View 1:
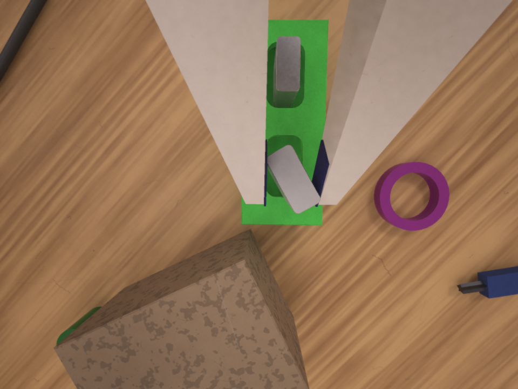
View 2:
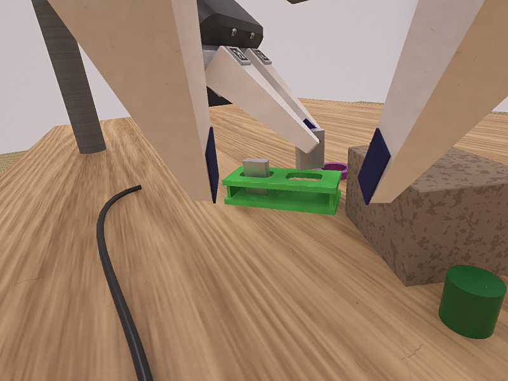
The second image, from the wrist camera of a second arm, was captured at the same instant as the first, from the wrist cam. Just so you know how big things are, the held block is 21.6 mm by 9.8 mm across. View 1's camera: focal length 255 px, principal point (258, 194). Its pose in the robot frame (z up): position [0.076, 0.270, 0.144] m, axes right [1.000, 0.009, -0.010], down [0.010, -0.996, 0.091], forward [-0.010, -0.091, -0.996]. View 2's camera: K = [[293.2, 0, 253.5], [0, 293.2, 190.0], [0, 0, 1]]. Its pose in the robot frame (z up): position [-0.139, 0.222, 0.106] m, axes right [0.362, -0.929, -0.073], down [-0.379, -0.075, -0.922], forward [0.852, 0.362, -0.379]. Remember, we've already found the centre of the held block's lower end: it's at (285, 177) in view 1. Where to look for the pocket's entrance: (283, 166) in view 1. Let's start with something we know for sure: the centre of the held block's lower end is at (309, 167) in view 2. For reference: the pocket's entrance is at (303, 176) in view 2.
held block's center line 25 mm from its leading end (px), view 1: (291, 179)
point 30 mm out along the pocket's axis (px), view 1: (291, 165)
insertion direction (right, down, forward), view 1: [0.01, -0.09, 1.00]
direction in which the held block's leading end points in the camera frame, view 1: [0.01, -0.09, 1.00]
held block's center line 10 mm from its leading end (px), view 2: (309, 155)
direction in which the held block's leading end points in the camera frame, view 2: [0.07, 0.92, 0.38]
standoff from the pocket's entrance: 8.1 mm
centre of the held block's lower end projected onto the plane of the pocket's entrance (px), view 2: (309, 176)
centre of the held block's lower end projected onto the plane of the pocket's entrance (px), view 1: (283, 177)

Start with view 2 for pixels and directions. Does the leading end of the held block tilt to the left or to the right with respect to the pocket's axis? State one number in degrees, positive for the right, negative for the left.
0

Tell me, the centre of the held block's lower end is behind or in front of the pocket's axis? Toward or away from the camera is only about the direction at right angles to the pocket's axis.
in front

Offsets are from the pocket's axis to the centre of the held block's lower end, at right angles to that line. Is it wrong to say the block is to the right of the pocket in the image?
No

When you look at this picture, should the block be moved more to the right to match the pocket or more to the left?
left

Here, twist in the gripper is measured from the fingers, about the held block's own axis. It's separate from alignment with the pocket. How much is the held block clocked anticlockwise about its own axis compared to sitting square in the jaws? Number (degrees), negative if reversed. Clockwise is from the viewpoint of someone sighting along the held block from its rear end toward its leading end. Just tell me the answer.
30

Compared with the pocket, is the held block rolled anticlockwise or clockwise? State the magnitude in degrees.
anticlockwise, 30°

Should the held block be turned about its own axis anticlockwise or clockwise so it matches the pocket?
clockwise

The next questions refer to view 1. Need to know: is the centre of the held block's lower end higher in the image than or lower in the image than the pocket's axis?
lower
